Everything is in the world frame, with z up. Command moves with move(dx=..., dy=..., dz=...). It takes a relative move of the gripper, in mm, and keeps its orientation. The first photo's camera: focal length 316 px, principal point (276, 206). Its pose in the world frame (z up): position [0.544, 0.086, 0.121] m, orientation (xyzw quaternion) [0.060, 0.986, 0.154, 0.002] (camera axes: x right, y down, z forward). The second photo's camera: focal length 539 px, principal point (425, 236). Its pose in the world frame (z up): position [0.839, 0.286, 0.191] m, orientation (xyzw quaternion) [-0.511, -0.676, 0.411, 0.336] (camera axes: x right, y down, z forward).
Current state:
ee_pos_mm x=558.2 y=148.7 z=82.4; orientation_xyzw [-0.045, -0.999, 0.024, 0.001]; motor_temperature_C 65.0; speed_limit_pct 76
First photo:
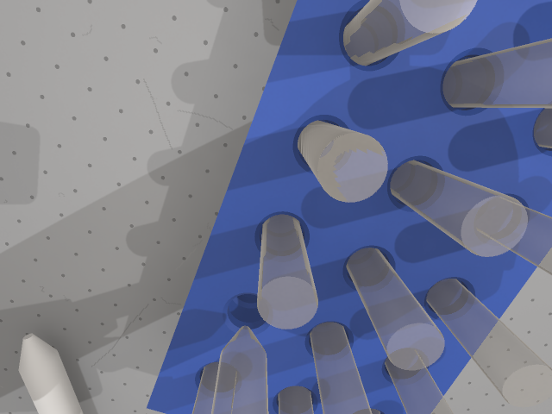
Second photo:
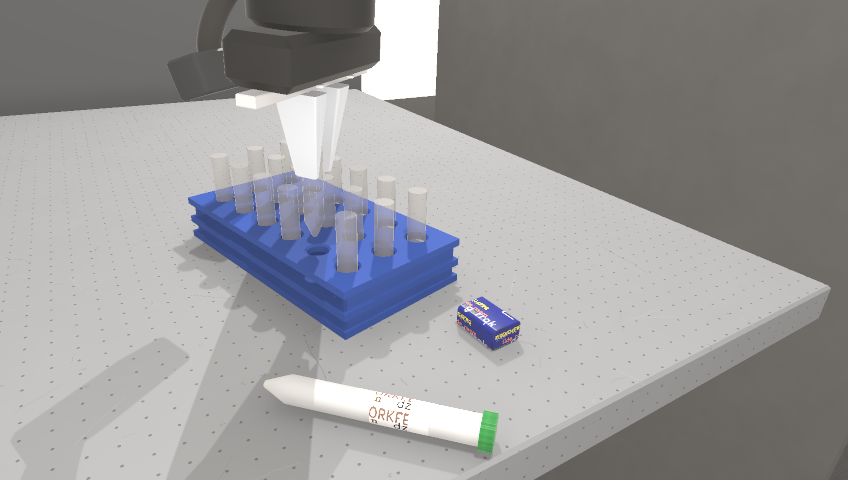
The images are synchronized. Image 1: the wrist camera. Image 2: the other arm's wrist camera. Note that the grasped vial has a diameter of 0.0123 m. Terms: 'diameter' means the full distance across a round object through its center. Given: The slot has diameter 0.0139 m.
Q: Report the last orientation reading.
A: [-0.045, -0.999, 0.024, 0.001]
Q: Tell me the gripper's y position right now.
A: 148.7
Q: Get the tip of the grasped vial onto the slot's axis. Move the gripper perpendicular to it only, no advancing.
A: move(dx=0.1, dy=1.6, dz=0.0)
